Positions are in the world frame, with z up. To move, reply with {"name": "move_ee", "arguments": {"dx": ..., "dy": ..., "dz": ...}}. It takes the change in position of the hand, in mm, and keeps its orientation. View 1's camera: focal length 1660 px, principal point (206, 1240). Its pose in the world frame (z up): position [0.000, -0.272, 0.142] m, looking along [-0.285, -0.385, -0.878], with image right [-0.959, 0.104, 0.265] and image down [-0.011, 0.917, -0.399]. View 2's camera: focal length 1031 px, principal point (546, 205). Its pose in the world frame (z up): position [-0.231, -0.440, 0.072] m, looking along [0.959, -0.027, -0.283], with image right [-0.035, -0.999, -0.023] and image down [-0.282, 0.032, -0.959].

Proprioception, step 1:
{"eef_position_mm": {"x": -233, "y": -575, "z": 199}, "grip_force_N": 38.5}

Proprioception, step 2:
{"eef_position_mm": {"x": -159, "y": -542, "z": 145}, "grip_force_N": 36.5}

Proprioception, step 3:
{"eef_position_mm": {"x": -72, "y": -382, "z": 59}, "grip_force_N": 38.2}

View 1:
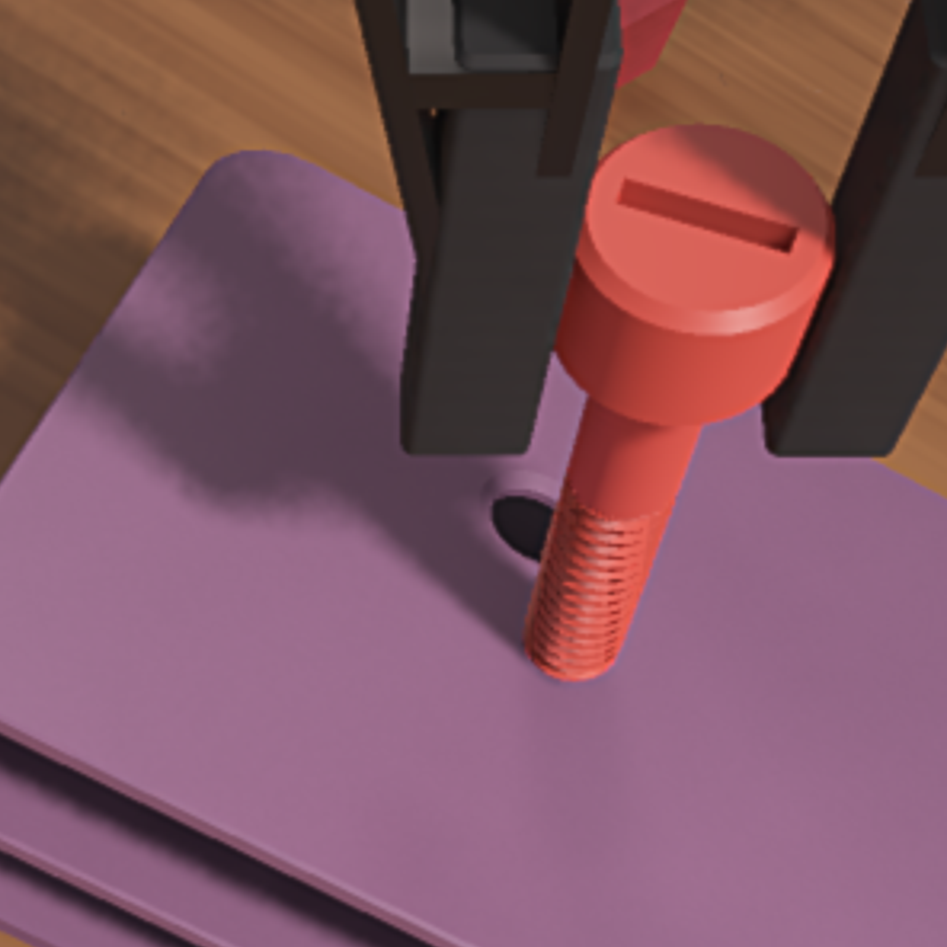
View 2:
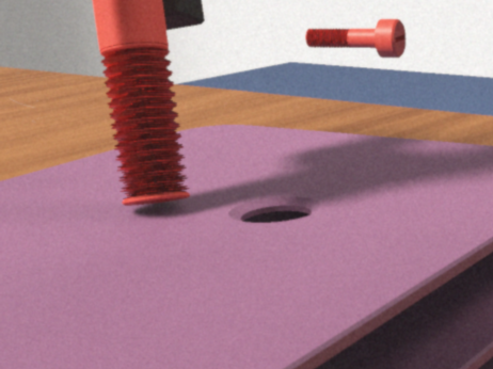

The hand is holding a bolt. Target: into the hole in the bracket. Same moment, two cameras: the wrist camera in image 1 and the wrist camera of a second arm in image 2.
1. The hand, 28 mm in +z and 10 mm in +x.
{"name": "move_ee", "arguments": {"dx": 10, "dy": 0, "dz": 28}}
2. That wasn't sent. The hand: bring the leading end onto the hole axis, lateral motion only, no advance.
{"name": "move_ee", "arguments": {"dx": -1, "dy": -18, "dz": 0}}
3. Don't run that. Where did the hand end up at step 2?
{"x": -159, "y": -542, "z": 145}
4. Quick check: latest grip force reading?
38.2 N
